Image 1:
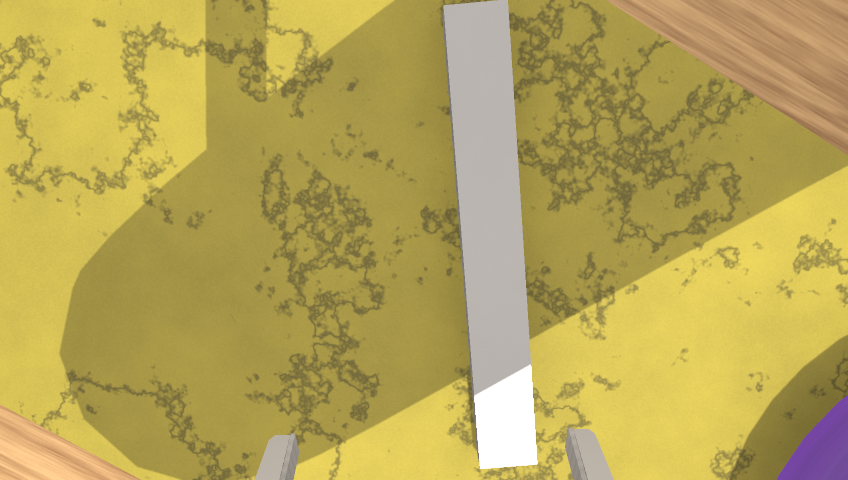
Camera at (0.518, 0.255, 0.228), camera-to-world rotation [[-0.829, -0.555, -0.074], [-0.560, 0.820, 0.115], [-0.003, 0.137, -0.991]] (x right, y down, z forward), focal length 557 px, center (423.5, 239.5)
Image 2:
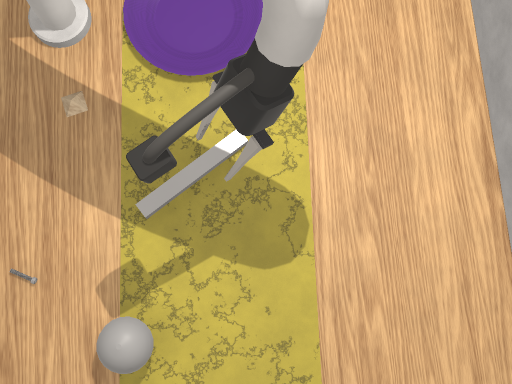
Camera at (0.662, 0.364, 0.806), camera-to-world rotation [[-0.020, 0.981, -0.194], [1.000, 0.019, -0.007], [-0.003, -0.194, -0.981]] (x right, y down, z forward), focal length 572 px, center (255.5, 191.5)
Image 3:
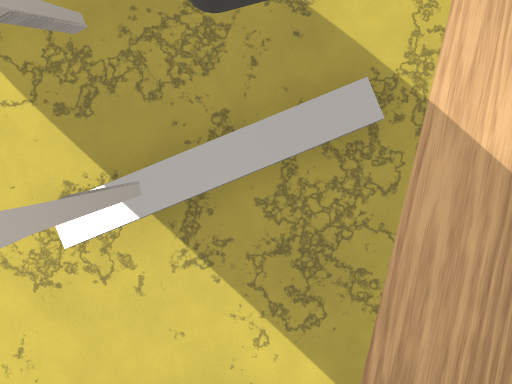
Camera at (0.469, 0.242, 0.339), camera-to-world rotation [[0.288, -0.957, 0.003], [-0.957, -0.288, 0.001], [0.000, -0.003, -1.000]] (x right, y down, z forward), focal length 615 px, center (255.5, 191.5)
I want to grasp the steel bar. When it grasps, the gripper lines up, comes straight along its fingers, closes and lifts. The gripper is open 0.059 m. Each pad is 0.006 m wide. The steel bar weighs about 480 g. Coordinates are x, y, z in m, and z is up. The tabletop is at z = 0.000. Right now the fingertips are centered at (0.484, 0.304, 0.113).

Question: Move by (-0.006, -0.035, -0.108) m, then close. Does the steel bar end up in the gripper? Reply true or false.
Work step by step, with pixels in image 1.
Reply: Open fingertips: (416, 249) and (562, 246)
Their height above the table: 0.005 m
Way in: clear.
The fingers overlap it by 0.012 m from their tips.
Width at the pads: 0.023 m
Once gripped, the pads press on it head-on.
Weight: about 480 g
Center of mass: (490, 245)
The pads can hold that.
Answer: true
